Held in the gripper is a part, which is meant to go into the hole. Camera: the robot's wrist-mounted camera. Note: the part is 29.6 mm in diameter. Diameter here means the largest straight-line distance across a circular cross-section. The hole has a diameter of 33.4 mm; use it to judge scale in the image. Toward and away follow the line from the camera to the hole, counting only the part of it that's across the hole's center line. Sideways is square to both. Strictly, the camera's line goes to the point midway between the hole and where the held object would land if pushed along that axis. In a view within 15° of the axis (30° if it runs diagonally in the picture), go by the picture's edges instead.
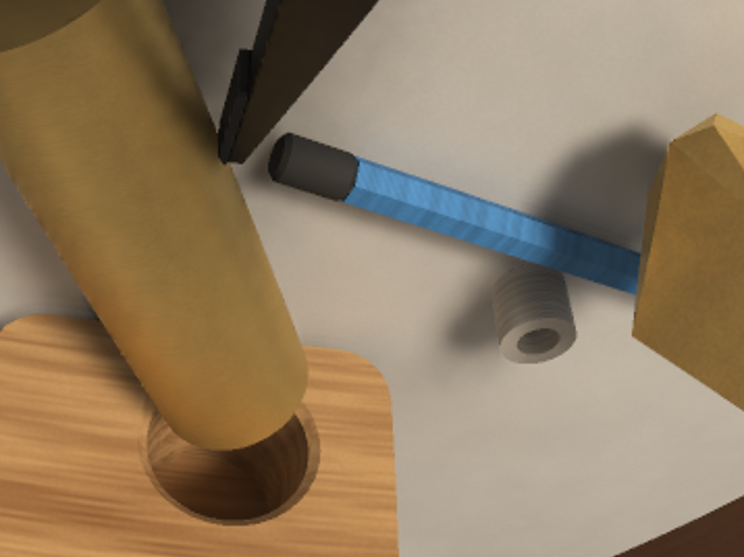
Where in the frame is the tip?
[232, 382]

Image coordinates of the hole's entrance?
[230, 441]

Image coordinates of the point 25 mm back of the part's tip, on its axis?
[194, 307]

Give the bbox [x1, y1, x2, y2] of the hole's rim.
[147, 372, 310, 516]

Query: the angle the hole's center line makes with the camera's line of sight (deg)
30

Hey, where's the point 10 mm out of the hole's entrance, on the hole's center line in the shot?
[239, 417]

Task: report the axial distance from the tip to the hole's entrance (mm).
14.6

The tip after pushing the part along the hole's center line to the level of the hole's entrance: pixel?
[220, 419]

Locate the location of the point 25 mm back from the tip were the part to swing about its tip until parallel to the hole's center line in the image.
[257, 305]

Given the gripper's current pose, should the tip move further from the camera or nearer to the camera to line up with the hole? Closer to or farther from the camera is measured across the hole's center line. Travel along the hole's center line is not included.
Nearer

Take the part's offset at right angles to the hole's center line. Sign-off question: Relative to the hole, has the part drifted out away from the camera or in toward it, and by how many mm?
Out away from the camera, 4.3 mm

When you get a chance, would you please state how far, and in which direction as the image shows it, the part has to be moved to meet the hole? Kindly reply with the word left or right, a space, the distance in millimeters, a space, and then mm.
right 3.4 mm

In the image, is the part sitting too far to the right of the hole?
No

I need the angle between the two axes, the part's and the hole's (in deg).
25
